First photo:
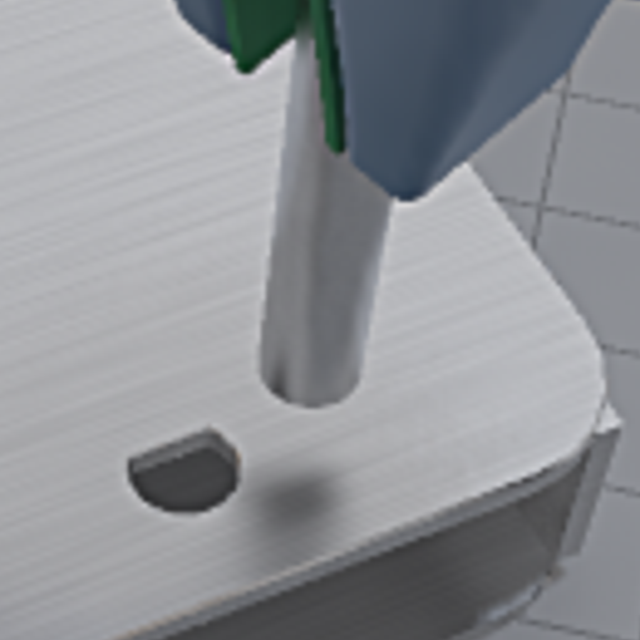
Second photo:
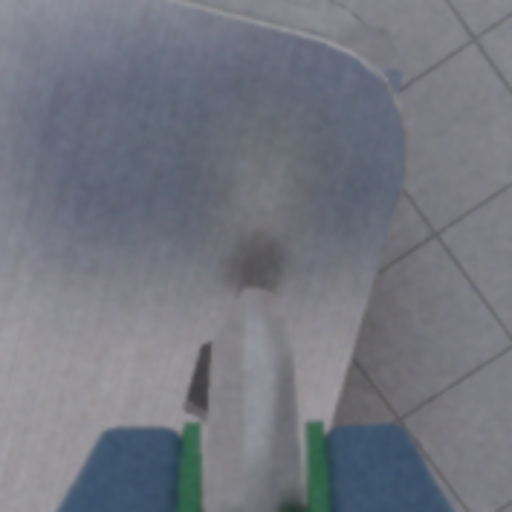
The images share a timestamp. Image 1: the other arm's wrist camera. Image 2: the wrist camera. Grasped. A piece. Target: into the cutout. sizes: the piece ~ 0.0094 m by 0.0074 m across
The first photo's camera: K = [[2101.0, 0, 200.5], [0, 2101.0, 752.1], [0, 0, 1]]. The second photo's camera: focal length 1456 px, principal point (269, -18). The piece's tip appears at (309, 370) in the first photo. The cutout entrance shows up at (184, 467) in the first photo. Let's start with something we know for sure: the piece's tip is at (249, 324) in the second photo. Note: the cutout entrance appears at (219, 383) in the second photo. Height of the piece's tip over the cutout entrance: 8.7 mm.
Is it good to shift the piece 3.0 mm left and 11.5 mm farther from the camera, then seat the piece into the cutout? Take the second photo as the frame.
Not yet. Twist the piece 14° counterclockwise, as seen from its tail end. Then make that move, and guide it straight in.
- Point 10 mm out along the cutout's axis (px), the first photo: (187, 398)
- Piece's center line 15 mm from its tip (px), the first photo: (325, 256)
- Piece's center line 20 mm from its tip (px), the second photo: (249, 411)
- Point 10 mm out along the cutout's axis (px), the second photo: (215, 424)
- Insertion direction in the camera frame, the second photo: [0.01, -0.19, 0.98]
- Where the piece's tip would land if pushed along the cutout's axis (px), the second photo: (250, 293)
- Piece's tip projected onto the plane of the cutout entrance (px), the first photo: (301, 430)
